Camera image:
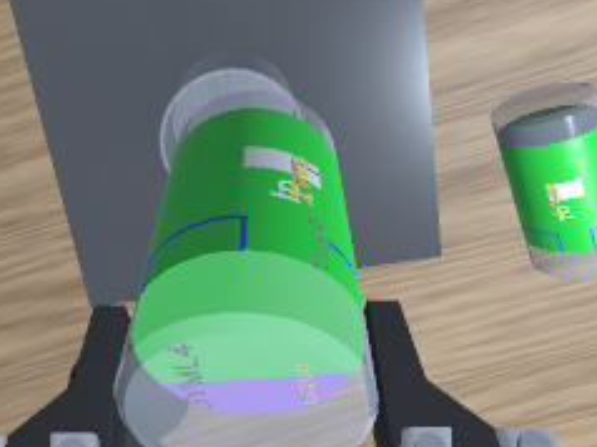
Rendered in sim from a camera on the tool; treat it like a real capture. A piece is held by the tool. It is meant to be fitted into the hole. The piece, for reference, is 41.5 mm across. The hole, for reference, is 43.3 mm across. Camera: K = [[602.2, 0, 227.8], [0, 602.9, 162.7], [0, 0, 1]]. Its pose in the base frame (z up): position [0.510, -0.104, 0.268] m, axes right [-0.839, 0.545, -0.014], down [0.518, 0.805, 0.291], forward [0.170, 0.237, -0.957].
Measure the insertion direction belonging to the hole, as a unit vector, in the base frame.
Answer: [0.00, 0.00, -1.00]
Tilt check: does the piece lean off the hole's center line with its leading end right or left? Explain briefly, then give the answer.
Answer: Leading end at (255, 159)
50 mm back along its center line: (249, 298)
If it were straight, that would be at (262, 237)
The difference has a component of 12.6 px left
At about 5.37 px/mm, that's 12.6 / 5.37 = 2.3 mm
Its back end leans asin(2.3 / 50) = 3° that way, so its leading end points right
=> right
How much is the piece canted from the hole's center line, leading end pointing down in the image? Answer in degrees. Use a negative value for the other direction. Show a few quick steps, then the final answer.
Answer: Leading end at (255, 159)
50 mm back along its center line: (249, 298)
If it were straight, that would be at (262, 237)
The difference has a component of 64.8 px down in the image
At about 4.87 px/mm, that's 64.8 / 4.87 = 13.3 mm
Its back end leans asin(13.3 / 50) = 15° that way, so its leading end points up in the image
=> -15
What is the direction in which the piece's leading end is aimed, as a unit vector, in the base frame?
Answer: [-0.18, -0.20, -0.96]
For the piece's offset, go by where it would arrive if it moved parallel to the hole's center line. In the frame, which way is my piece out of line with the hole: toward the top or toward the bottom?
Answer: top
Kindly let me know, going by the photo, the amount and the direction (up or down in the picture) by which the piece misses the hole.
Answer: Up, 3.7 mm
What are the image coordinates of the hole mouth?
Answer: (232, 142)
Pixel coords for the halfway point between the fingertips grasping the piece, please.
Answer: (245, 317)
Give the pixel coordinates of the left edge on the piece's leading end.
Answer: (183, 157)
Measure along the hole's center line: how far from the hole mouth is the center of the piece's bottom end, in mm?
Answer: Hard to tell from nearly end-on: probably 25 to 44 mm. A look from the side would help.
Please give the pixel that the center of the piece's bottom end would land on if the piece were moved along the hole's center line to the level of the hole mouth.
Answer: (252, 131)
